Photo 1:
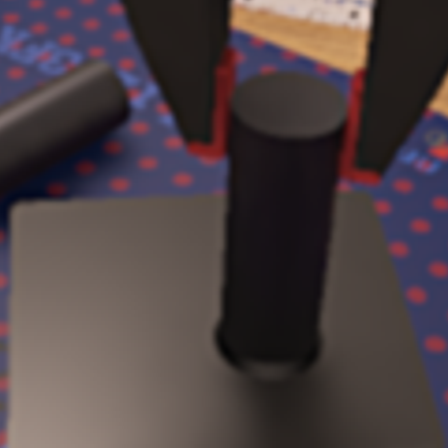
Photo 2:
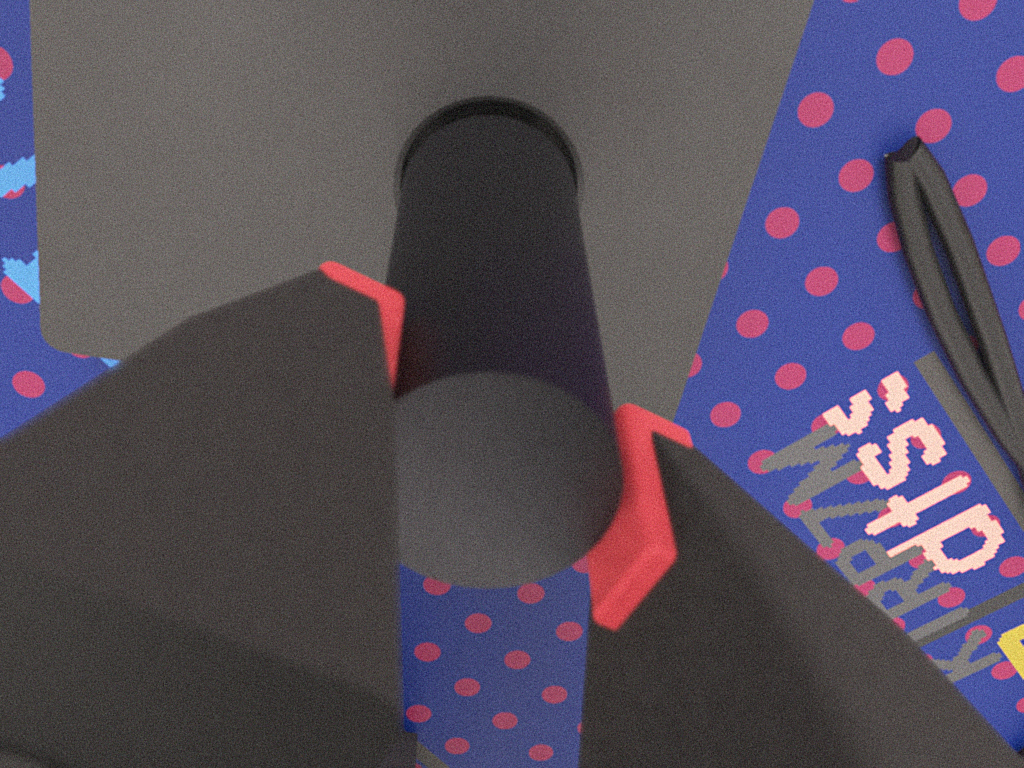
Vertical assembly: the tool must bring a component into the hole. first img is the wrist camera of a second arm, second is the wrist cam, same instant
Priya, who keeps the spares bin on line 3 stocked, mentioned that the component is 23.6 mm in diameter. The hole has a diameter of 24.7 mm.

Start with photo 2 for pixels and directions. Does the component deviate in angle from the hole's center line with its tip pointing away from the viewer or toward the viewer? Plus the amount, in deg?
0°
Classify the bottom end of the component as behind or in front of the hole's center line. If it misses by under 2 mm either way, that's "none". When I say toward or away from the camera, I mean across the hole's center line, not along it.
none
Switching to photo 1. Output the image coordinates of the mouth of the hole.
[268, 338]
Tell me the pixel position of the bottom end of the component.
[269, 327]
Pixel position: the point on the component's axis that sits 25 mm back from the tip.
[276, 247]
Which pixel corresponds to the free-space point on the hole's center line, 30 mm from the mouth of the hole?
[277, 242]
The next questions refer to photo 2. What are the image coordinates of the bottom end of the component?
[488, 199]
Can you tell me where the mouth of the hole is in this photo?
[489, 190]
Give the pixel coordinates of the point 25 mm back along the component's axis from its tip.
[488, 284]
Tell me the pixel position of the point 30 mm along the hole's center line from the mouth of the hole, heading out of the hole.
[489, 290]
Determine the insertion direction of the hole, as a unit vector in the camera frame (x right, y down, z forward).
[-0.02, -0.54, 0.84]
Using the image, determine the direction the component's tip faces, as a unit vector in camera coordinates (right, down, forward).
[-0.02, -0.53, 0.85]
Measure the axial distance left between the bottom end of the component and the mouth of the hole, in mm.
3.5
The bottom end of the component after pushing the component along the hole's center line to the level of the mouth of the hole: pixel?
[488, 189]
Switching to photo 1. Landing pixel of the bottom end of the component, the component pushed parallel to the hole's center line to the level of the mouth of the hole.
[268, 337]
